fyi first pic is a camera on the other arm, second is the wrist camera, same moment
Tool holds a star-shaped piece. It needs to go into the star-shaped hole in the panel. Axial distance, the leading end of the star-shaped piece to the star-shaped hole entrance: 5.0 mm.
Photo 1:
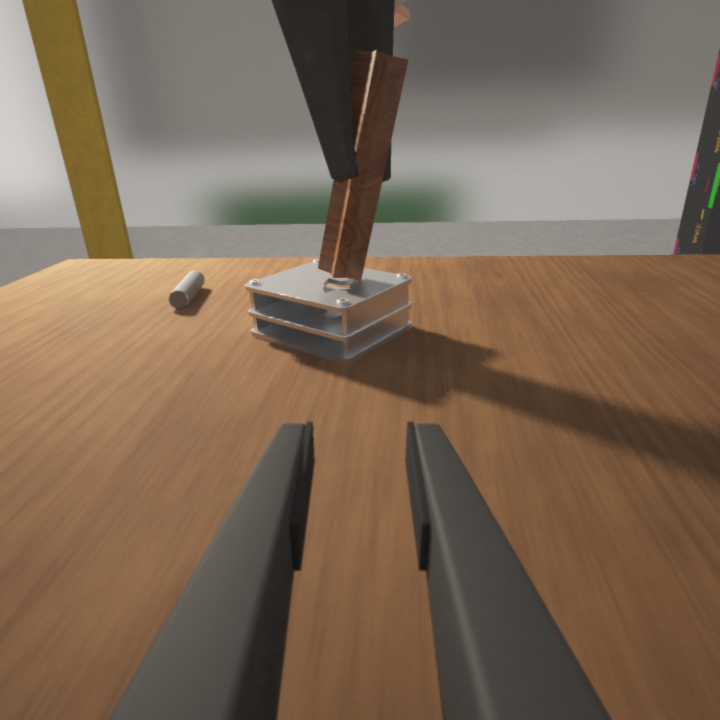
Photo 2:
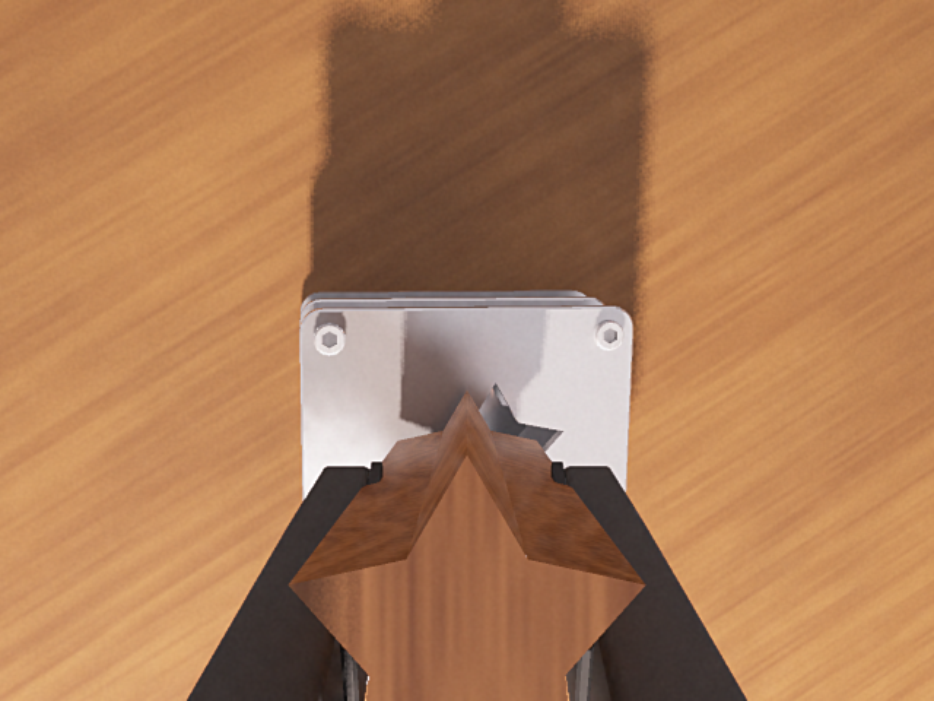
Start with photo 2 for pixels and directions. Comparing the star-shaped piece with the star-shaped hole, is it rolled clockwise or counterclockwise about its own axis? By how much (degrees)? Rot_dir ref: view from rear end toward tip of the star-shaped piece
0 degrees
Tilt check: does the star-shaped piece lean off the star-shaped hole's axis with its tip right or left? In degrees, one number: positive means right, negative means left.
+10
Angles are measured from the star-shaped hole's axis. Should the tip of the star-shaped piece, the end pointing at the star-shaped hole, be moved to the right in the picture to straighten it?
No
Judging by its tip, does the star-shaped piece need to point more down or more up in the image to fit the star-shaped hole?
up
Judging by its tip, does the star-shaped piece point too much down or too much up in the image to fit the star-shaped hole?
down
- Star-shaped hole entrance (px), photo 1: (334, 285)
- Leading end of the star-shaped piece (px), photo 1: (341, 273)
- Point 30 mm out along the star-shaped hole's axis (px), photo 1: (331, 231)
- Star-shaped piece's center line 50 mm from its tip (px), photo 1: (359, 183)
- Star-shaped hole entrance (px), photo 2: (494, 455)
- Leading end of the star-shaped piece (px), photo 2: (467, 463)
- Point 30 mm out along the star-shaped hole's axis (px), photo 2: (529, 505)
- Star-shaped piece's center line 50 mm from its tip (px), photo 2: (467, 507)
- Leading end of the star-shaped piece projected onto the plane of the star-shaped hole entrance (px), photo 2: (462, 455)
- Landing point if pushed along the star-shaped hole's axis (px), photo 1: (342, 282)
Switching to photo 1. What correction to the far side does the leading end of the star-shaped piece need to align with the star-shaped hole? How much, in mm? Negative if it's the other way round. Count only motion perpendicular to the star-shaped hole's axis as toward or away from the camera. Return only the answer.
-4.7
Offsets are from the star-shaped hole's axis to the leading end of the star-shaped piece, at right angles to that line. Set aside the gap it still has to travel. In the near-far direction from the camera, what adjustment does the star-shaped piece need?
Move it nearer the camera.
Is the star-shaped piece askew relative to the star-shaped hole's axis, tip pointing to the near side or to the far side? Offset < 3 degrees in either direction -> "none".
none
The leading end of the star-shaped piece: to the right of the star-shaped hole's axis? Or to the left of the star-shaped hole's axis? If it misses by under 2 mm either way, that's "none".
Right
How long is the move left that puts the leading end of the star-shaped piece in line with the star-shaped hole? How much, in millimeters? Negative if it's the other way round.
+4.3
